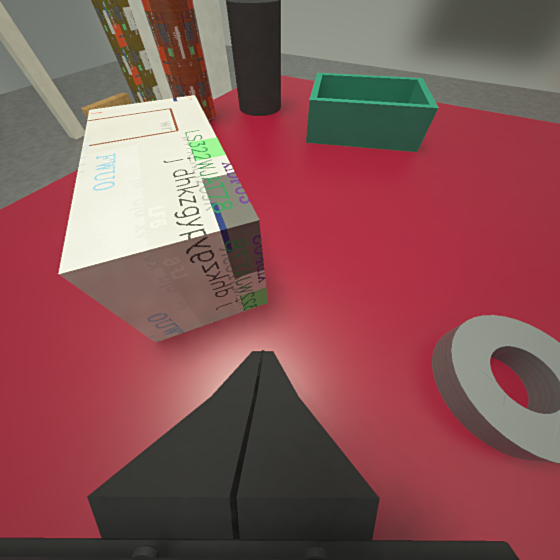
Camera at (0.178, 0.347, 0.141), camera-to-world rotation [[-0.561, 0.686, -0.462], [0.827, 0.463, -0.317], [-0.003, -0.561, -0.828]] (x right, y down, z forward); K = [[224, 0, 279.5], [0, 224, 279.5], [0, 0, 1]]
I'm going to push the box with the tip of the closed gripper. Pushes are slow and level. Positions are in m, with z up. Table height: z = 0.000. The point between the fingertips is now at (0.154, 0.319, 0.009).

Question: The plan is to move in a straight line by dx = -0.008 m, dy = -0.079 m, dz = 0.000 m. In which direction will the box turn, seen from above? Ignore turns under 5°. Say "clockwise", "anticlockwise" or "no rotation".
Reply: clockwise
